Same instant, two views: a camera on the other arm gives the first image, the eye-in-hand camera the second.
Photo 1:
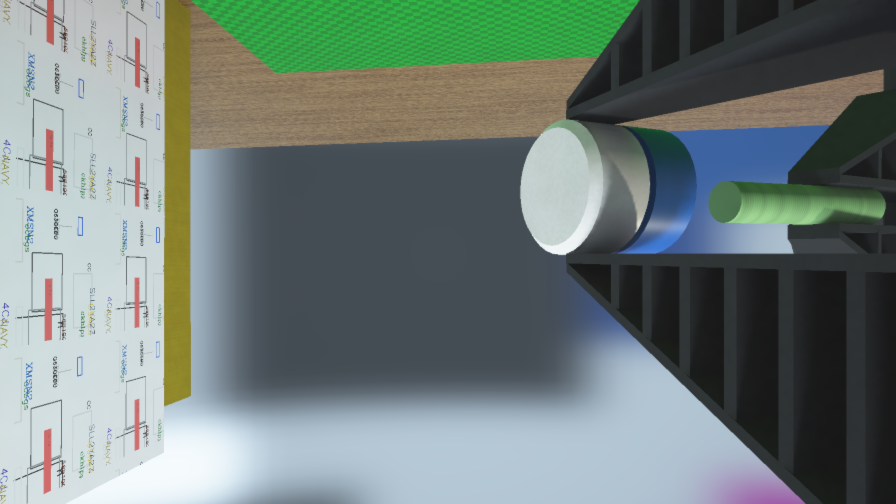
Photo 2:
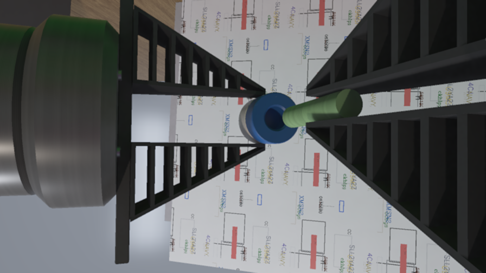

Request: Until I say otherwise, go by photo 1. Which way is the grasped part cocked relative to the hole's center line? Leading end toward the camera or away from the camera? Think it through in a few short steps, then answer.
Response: Leading end at (724, 201)
30 mm back along its center line: (822, 205)
If it were straight, that would be at (814, 206)
The difference has a component of 7.7 px toward the camera
At about 4.08 px/mm, that's 7.7 / 4.08 = 1.9 mm
Its back end leans asin(1.9 / 30) = 4° that way, so its leading end points away from the camera
=> Away
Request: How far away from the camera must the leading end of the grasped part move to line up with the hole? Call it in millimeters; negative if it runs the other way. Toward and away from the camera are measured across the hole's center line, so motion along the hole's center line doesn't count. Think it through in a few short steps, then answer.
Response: Photo 1: leading end at (724, 201), hole at (649, 192)
Photo 2: leading end at (292, 117), hole at (276, 117)
Let g be the gap along the axis, d the offset away from photo 1's camera, and s the offset downward in photo 1
s ≈ 1.2 mm
In photo 1 it looks 15.8 mm out along the axis: 0.73 g - 0.69 d = 15.8
In photo 2 it looks 6.8 mm out along the axis: 0.4 g + 0.91 d - 0.09 s = 6.8
Solving: g = 20.4 mm, d = -1.4 mm
=> 1.4
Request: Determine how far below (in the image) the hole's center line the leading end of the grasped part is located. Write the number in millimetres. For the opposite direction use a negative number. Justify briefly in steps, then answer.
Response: Leading end at (724, 201), hole at (649, 192)
Gap along the axis ≈ 20.4 mm
Pushed straight in, it lands at (653, 198)
Its miss has a component of 5.9 px down in the image
Scale that way ≈ 4.91 px/mm
Offset = 5.9 / 4.91 = 1.2 mm
=> 1.2
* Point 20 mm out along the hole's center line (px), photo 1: (718, 196)
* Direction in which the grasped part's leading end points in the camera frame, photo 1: [-0.93, 0.00, -0.36]
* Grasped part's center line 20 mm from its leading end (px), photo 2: (312, 112)
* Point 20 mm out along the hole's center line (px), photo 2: (294, 114)
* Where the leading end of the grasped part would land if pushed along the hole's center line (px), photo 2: (274, 120)
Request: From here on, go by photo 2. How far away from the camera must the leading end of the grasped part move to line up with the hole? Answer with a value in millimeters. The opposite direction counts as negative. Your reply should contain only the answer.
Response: 1.4
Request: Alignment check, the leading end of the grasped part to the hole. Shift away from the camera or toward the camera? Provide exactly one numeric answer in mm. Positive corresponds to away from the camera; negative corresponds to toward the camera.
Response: 1.4
